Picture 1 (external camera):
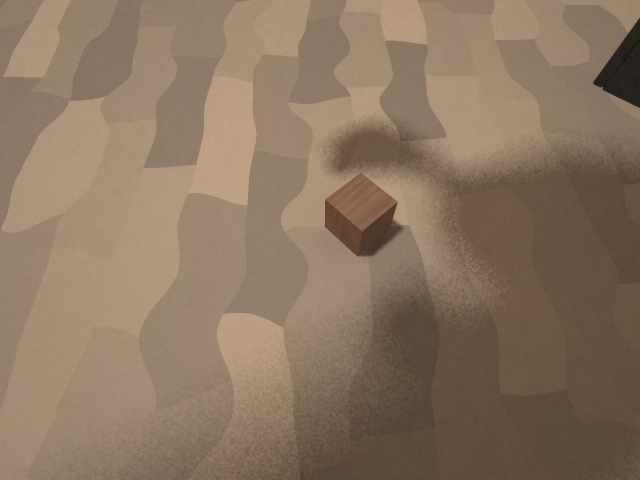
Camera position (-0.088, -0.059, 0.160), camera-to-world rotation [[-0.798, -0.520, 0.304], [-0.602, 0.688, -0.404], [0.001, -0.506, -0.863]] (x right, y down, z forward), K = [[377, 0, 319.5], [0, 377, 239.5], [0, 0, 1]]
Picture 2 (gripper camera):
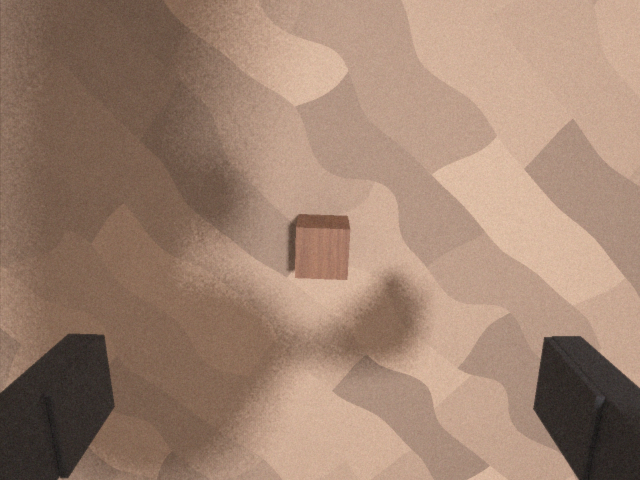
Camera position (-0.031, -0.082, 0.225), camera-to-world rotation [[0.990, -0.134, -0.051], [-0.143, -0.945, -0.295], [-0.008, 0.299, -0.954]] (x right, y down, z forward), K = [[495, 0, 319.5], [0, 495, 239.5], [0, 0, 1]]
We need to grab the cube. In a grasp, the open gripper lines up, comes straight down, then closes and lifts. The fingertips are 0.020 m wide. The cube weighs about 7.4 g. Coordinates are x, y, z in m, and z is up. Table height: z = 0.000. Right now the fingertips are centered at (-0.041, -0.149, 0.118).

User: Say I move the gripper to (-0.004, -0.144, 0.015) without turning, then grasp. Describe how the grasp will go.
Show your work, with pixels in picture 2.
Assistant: Open fingertips: (287, 221) and (527, 222)
Their height above the table: 0.015 m
Way in: clear.
The fingers overlap it by 0.008 m from their tips.
They only catch its edge, so the first finger pushes it aside.
Answer: A finger catches its edge, and pushes it aside.

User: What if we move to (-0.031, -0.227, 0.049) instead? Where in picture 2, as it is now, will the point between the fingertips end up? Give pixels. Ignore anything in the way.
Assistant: (372, 438)

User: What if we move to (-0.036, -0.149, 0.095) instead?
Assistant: (340, 325)
